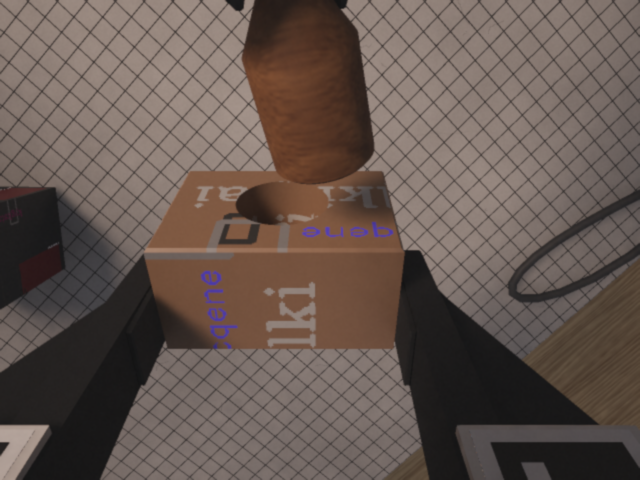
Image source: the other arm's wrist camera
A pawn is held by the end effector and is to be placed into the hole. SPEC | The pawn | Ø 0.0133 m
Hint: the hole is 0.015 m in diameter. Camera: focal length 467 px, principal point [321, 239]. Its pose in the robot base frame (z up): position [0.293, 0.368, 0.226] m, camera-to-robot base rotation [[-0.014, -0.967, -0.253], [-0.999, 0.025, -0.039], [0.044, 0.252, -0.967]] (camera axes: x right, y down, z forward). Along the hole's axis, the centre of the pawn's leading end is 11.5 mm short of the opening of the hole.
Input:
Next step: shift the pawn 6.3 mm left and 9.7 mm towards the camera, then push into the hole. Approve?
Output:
Not yet. That move goes the wrong way. Swing the pawn's tail end 12° right and 6° away from the camera, pivoting on its leading end. Move the pawn 6.3 mm left and 9.7 mm away from the camera. Then slide it straight in.
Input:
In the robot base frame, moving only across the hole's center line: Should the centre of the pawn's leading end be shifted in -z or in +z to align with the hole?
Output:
-z
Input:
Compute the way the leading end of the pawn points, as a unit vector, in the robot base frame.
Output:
[-0.89, -0.20, -0.41]
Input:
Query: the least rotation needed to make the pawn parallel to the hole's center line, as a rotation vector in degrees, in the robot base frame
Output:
[4, 6, -11]
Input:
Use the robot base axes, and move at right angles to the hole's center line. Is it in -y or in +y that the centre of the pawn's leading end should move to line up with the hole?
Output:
+y
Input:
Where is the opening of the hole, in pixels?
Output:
[282, 201]
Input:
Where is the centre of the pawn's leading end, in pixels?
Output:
[324, 157]
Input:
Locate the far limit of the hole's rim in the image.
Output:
[283, 181]
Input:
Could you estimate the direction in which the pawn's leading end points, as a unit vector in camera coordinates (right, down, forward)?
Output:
[0.20, 0.75, 0.63]
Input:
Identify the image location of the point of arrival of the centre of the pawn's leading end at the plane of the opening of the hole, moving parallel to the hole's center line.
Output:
[324, 232]
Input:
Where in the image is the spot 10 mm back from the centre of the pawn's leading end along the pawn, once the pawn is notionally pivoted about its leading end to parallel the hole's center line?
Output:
[325, 79]
